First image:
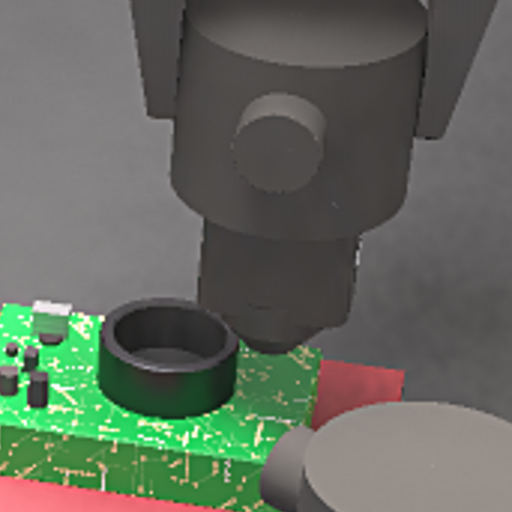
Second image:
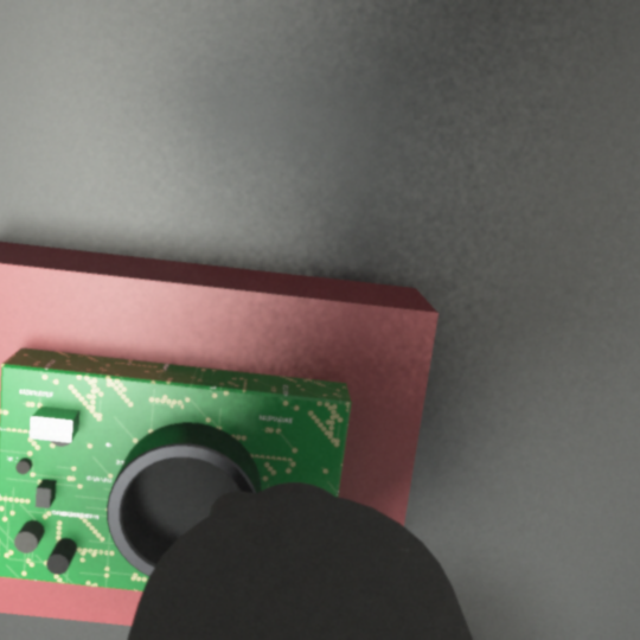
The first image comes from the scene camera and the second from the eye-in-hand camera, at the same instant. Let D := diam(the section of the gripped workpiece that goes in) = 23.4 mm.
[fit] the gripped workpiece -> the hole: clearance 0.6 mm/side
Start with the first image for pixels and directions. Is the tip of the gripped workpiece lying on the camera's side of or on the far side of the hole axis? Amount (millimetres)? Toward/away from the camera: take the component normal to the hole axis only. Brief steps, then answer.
The first image: leading end at (270, 340), hole at (169, 333)
The second image: leading end at (293, 522), hole at (183, 516)
Let g be the gap along the axis, d the offset away from the first image's camera, and s the offset to the right in the first image
s ≈ 21.9 mm
In the first image it looks 0.1 mm out along the axis: 0.85 g + 0.53 d - 0.01 s = 0.1
In the second image it looks -3.8 mm out along the axis: 0.46 g - 0.86 d - 0.21 s = -3.8
Solving: g = 0.7 mm, d = -0.5 mm
Answer: Camera's side, 0.5 mm
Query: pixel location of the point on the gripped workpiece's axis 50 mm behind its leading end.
(292, 138)
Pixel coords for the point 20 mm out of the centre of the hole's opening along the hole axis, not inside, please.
(176, 254)
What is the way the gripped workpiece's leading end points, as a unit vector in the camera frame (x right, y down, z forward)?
[-0.01, 0.83, 0.56]
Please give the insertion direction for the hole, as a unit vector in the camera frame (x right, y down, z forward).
[-0.01, 0.83, 0.56]
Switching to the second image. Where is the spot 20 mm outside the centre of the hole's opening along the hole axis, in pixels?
(169, 569)
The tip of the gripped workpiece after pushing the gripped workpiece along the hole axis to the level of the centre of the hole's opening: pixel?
(293, 520)
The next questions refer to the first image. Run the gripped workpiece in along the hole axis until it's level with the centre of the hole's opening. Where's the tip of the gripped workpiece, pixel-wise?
(270, 343)
